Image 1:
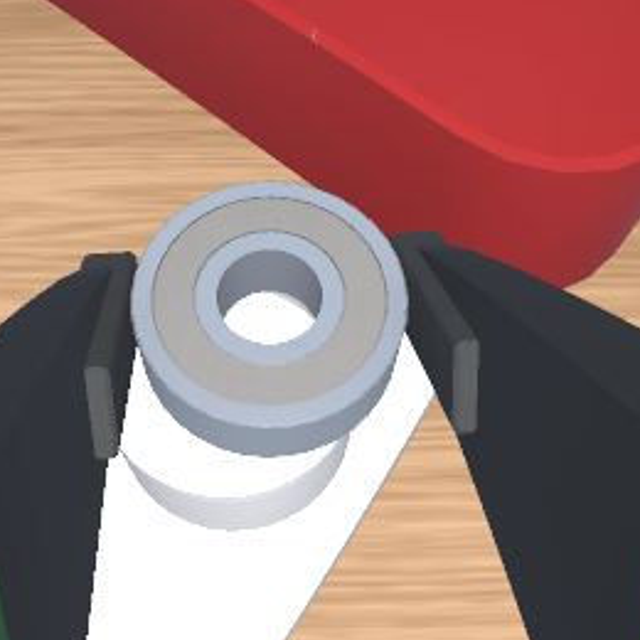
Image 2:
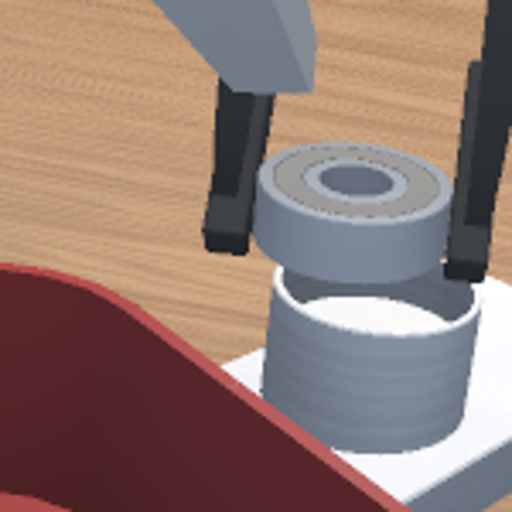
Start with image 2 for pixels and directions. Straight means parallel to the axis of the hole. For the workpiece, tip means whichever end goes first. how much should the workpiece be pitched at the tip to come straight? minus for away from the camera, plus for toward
+2°
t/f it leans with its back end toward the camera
true
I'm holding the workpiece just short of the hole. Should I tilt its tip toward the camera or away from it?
Toward the camera.
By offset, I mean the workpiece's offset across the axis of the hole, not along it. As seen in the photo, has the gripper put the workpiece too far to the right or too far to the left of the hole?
It has put it too far to the left.
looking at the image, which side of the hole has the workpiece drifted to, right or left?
left
